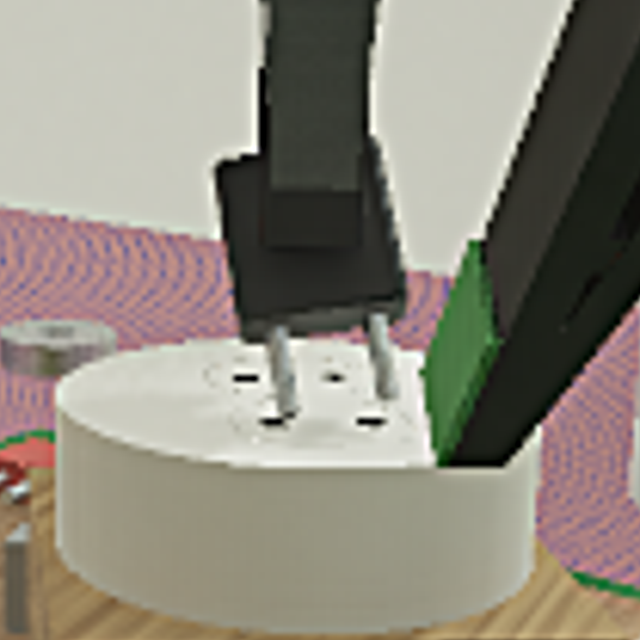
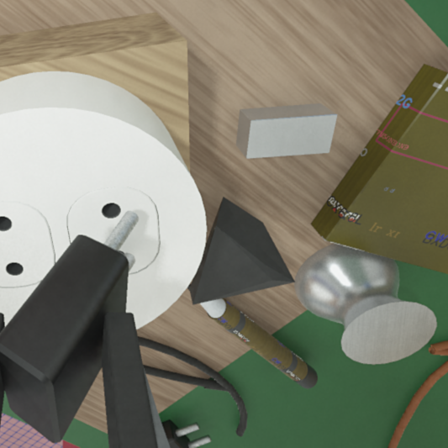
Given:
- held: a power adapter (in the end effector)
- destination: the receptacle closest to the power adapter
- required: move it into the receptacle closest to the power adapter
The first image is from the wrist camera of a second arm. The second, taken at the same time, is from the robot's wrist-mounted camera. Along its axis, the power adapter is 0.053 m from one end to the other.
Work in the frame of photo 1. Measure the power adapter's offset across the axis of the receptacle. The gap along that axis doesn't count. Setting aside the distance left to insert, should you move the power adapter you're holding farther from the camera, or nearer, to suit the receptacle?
Farther

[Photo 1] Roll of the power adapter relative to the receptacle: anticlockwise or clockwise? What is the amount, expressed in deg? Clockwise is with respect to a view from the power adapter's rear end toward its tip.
8.5° clockwise

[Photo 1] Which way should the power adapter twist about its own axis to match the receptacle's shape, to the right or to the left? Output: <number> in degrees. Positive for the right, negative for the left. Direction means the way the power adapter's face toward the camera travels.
8.5

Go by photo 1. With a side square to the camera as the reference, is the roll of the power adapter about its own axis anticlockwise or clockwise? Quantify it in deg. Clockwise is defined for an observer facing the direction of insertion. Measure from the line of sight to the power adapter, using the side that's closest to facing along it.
4.8° anticlockwise

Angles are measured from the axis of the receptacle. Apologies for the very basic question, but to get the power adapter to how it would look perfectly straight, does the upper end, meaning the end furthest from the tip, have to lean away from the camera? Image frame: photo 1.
No

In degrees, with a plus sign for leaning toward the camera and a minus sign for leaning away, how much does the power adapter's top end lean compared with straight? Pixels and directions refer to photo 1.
-33.5°
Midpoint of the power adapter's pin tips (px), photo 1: (339, 408)
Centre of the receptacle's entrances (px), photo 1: (322, 422)
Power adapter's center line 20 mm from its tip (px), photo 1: (321, 312)
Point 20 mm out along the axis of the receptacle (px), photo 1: (326, 322)
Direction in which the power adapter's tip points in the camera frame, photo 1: [0.10, 0.93, -0.35]
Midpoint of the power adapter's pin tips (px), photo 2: (131, 237)
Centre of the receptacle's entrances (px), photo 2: (114, 234)
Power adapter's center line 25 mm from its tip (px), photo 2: (89, 300)
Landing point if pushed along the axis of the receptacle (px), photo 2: (129, 228)
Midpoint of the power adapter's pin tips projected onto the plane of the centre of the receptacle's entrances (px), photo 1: (338, 430)

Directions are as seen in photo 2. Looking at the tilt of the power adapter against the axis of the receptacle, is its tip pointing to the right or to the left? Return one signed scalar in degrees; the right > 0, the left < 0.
35.1
